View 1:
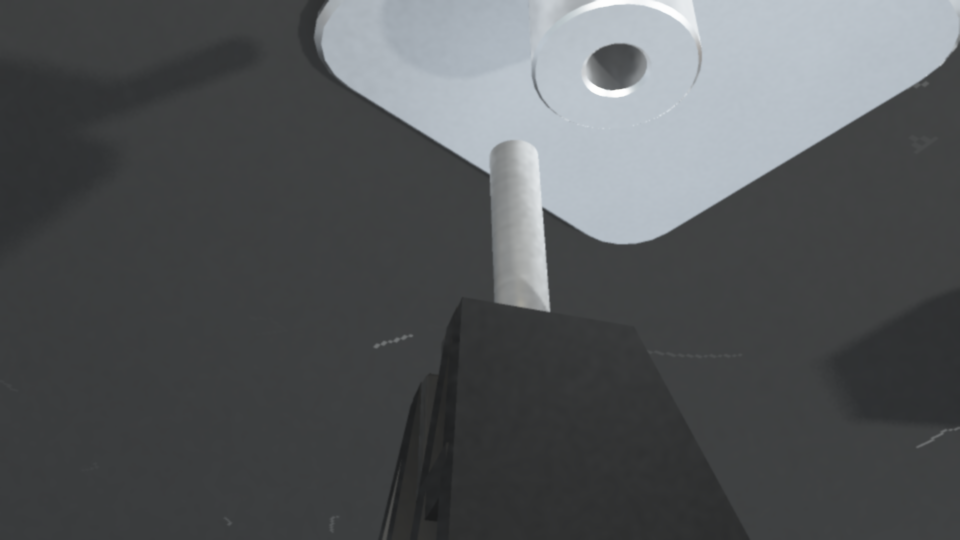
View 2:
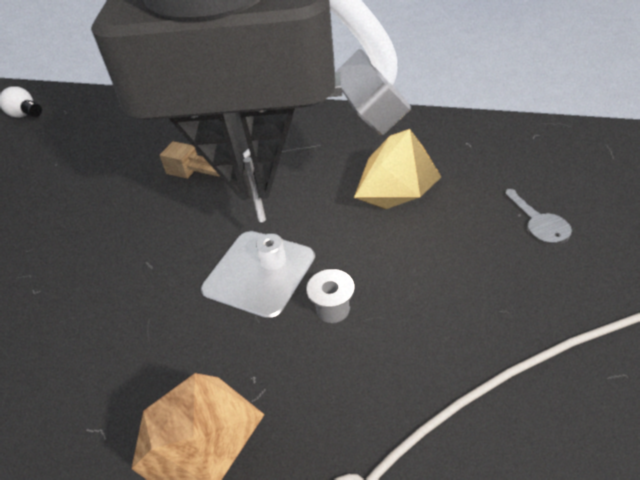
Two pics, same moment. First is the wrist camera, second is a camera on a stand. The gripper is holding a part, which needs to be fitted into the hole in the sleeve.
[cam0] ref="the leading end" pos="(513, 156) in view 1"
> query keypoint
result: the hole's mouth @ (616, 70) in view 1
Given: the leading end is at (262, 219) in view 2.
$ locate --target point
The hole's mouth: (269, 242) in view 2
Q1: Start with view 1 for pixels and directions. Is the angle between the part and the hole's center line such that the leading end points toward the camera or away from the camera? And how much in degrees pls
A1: Toward, 1°
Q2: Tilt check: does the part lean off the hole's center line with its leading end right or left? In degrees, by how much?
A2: Left, 1°
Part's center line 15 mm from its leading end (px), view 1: (520, 287)
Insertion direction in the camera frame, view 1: [0.00, -0.80, 0.60]
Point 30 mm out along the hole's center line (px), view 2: (261, 208)
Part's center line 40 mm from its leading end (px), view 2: (250, 171)
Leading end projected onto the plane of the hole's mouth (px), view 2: (264, 232)
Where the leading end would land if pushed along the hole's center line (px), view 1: (511, 73)
